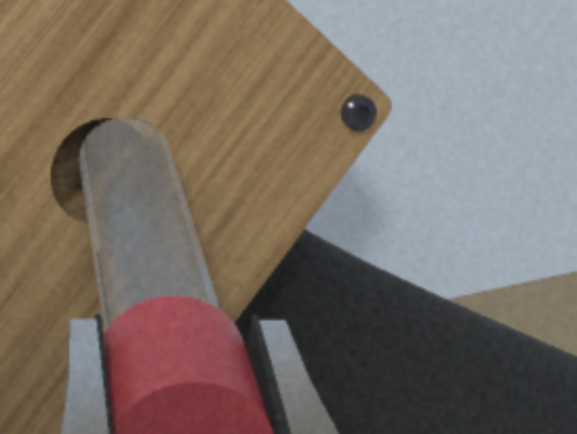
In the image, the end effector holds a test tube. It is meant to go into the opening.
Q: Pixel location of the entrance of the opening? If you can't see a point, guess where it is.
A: (101, 171)
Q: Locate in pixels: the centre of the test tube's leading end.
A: (124, 155)
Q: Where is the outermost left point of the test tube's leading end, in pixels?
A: (83, 153)
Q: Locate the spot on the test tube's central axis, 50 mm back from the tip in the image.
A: (178, 389)
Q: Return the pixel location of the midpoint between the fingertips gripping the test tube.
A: (170, 368)
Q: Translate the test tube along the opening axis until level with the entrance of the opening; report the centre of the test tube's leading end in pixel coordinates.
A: (115, 148)
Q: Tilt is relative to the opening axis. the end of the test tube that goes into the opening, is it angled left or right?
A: right
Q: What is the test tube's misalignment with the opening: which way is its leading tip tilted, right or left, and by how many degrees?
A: Right, 17 degrees
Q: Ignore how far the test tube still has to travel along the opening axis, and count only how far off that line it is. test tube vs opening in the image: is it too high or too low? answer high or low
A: high
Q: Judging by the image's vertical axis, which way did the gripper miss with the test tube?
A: Up
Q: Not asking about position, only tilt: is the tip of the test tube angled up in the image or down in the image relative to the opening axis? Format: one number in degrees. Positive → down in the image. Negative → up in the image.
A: -10
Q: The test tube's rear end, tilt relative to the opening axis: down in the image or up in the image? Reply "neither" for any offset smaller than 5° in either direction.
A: Down
